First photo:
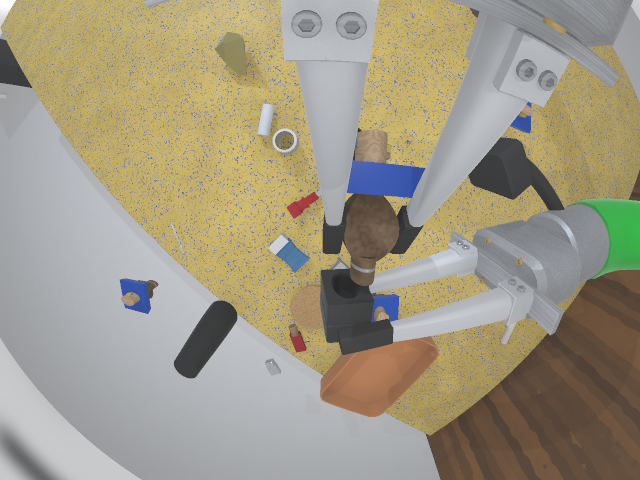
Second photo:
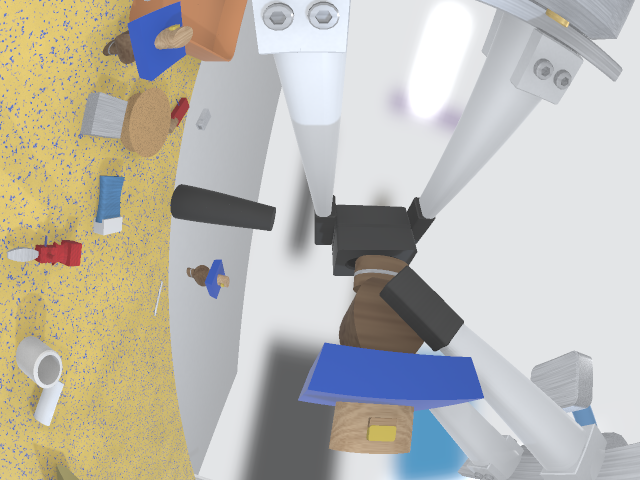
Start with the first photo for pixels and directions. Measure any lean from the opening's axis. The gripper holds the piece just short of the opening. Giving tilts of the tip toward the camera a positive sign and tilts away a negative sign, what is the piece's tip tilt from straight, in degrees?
+10°
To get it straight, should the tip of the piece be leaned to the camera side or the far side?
Lean it 10° to the far side.
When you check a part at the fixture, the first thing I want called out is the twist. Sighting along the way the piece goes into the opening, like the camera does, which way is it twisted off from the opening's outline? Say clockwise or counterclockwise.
clockwise
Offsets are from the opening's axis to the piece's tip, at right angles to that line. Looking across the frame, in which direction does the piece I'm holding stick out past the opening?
To the right.
